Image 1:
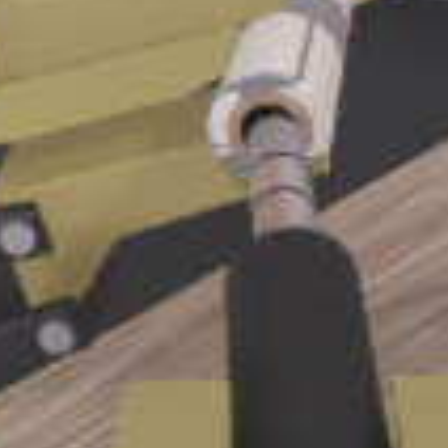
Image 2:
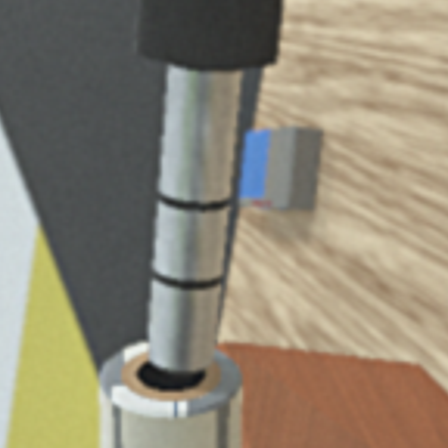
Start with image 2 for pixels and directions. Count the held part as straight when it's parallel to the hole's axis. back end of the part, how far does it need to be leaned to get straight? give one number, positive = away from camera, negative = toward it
-8°

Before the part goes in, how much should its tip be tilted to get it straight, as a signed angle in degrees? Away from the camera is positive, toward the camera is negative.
+8°

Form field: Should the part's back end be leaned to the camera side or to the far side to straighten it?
The back end should be leaned 8° to the camera side.

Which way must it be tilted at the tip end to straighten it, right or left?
right

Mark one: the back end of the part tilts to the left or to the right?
right

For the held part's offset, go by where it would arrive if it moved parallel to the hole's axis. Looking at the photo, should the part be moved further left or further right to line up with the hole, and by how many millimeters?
Further left, 0.8 mm

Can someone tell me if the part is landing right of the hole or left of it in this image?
It's landing right of it.

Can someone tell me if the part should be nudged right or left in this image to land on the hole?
It should be nudged left.
